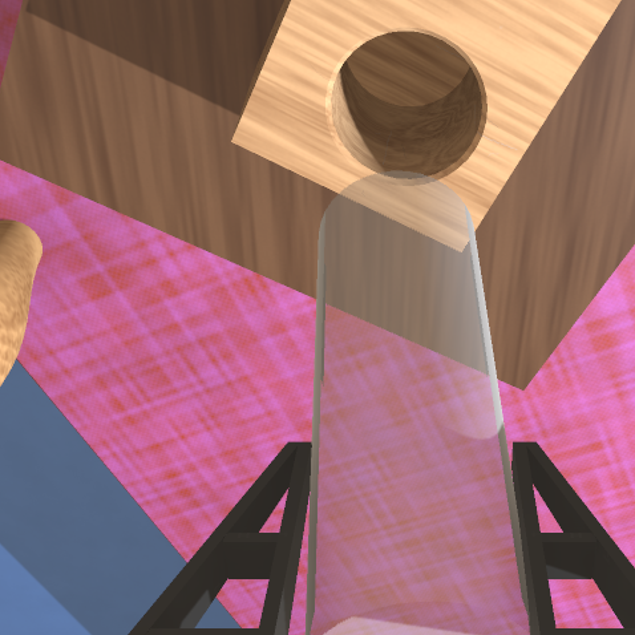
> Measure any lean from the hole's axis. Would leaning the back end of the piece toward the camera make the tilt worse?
No
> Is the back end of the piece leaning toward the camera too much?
No
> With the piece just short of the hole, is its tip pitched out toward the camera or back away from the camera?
Out toward the camera
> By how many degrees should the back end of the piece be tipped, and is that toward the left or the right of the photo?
3°, toward the left.
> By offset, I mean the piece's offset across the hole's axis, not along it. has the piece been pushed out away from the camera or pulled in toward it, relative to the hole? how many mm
pushed out away from the camera, 4.9 mm
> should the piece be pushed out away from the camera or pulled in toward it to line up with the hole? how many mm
pulled in toward the camera, 4.9 mm
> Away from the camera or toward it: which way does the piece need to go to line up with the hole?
toward
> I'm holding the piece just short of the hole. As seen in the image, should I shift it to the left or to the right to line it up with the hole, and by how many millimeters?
To the right, 0.9 mm
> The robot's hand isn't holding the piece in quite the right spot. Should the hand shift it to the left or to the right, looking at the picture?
It should shift it to the right.
